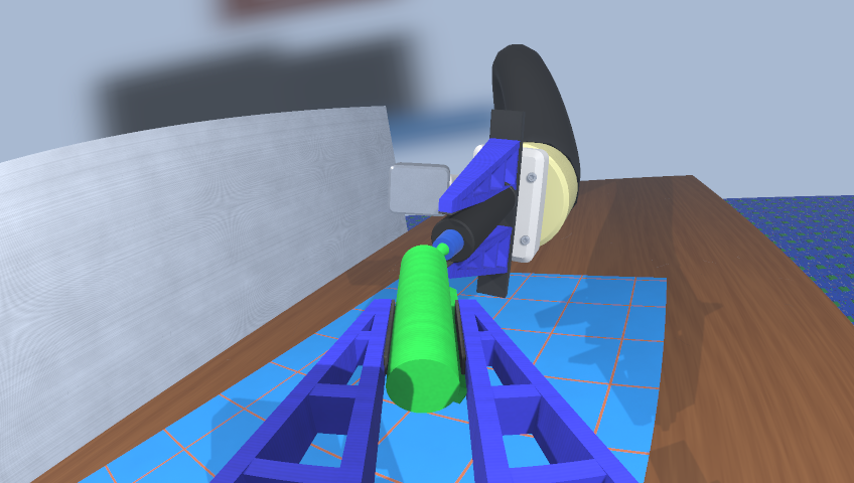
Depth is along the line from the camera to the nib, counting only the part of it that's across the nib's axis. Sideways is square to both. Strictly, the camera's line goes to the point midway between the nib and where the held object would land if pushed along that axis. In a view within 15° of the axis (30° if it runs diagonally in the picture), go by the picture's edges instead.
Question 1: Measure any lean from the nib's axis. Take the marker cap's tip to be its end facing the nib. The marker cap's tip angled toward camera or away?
away

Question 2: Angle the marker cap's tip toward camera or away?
toward

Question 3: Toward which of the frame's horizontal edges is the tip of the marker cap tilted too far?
Toward the top edge
